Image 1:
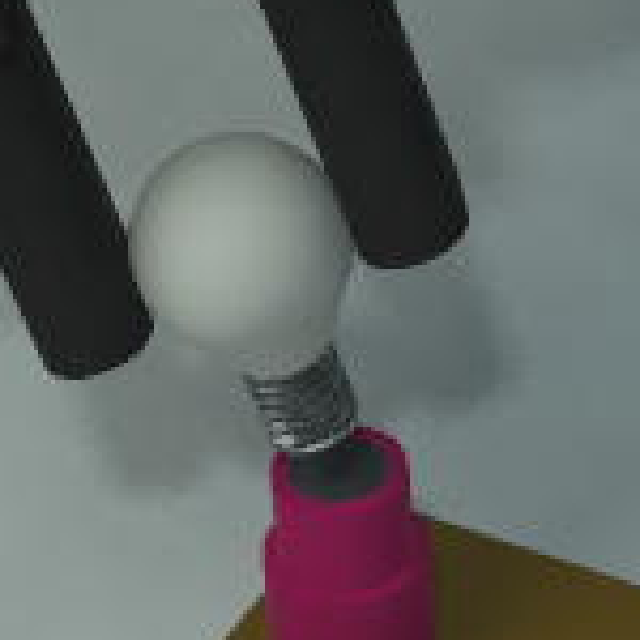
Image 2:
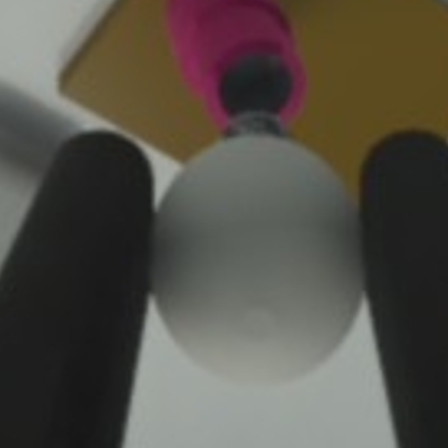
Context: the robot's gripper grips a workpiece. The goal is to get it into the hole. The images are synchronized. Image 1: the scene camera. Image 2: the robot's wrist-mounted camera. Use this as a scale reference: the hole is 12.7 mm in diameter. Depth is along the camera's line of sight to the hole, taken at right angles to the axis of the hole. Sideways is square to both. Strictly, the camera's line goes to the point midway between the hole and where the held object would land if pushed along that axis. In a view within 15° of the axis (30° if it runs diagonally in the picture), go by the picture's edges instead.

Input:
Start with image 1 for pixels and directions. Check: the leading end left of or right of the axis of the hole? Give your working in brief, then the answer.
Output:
Leading end at (315, 425), hole at (339, 468)
Gap along the axis ≈ 10.5 mm
Pushed straight in, it lands at (321, 490)
Its miss has a component of 19.5 px left
Scale that way ≈ 8.17 px/mm
Offset = 19.5 / 8.17 = 2.4 mm
Final answer: Left

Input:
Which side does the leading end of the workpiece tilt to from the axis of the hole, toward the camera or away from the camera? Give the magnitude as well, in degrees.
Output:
Toward, 6°

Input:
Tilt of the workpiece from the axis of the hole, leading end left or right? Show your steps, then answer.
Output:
Leading end at (315, 425)
30 mm back along its center line: (233, 227)
If it were straight, that would be at (298, 230)
The difference has a component of 64.4 px left
At about 8.58 px/mm, that's 64.4 / 8.58 = 7.5 mm
Its rear end leans asin(7.5 / 30) = 14° that way, so its leading end points right
Final answer: Right

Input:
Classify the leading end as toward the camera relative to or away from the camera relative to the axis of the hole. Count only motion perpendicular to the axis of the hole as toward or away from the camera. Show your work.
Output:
Image 1: leading end at (315, 425), hole at (339, 468)
Image 2: leading end at (255, 147), hole at (255, 88)
Let g be the gap along the axis, d the offset away from image 1's camera, and s the offset to the right in image 1
s ≈ -2.4 mm
In image 1 it looks 5.4 mm out along the axis: 0.76 g + 0.65 d = 5.4
In image 2 it looks 7.5 mm out along the axis: 0.53 g - 0.74 d + 0.4 s = 7.5
Solving: g = 10.5 mm, d = -3.9 mm
Final answer: Toward
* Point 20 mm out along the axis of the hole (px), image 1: (328, 343)
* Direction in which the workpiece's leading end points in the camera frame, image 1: [0.29, 0.77, 0.57]
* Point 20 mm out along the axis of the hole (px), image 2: (290, 159)
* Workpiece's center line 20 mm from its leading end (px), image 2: (256, 219)
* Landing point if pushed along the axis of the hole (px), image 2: (239, 110)
